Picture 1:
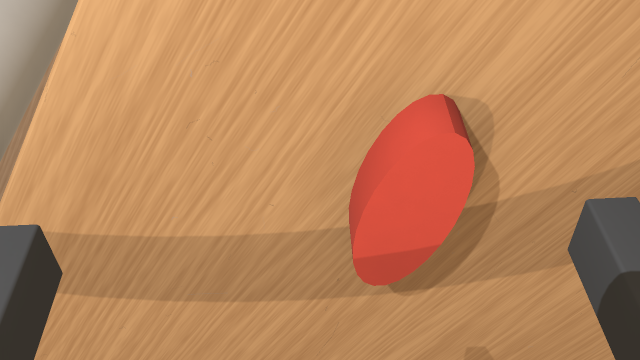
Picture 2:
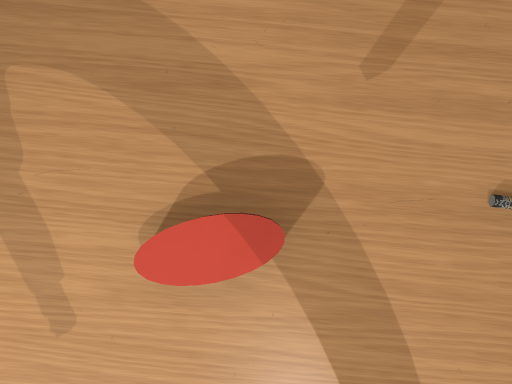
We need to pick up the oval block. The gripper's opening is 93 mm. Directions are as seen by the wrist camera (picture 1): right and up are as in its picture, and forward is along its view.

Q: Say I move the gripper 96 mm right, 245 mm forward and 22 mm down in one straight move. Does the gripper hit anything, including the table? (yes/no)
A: yes

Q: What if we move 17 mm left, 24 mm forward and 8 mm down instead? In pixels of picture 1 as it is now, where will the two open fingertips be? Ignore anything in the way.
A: (20, 274) and (451, 254)

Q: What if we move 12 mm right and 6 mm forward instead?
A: (130, 247) and (627, 223)

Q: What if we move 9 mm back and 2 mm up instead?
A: (27, 241) and (599, 215)

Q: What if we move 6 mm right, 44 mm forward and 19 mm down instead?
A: (155, 305) and (528, 287)
